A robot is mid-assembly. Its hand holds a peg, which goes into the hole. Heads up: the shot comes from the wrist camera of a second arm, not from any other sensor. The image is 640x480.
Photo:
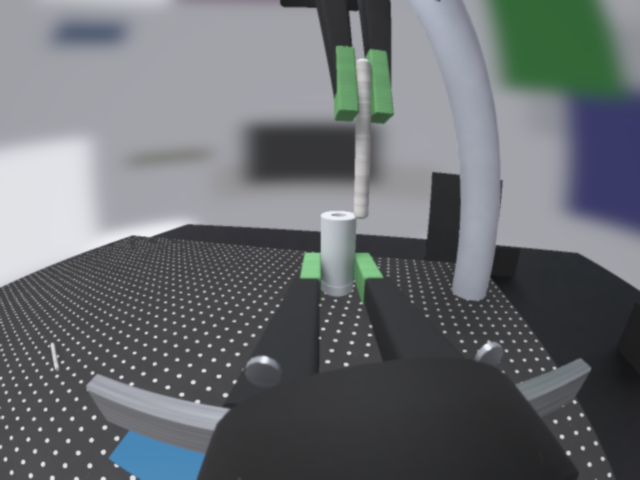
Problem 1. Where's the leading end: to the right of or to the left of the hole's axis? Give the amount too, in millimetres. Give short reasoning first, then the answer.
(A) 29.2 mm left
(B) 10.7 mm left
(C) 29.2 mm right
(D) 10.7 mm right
Leading end at (360, 217), hole at (338, 214)
Gap along the axis ≈ 0.5 mm
Pushed straight in, it lands at (360, 218)
Its miss has a component of 21.9 px right
Scale that way ≈ 2.05 px/mm
Offset = 21.9 / 2.05 = 10.7 mm
So: D
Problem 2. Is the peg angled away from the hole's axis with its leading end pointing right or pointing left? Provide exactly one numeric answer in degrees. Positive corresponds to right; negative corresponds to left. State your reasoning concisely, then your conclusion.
Leading end at (360, 217)
50 mm back along its center line: (363, 111)
If it were straight, that would be at (363, 111)
The difference has a component of 0.0 px right
At about 2.22 px/mm, that's 0.0 / 2.22 = 0.0 mm
Its tail end leans asin(0.0 / 50) = 0° that way
So: 0
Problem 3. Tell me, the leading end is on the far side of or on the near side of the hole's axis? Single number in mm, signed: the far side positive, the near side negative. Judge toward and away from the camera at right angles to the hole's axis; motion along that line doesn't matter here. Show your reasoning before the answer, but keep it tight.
Leading end at (360, 217), hole at (338, 214)
Gap along the axis ≈ 0.5 mm
Pushed straight in, it lands at (360, 218)
Its miss has a component of 3.2 px to the near side
Scale that way ≈ 0.48 px/mm
Offset = 3.2 / 0.48 = 6.7 mm
So: -6.7
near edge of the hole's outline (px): (338, 216)
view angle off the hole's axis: 77 degrees
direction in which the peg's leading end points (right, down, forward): [0.00, 0.94, 0.34]
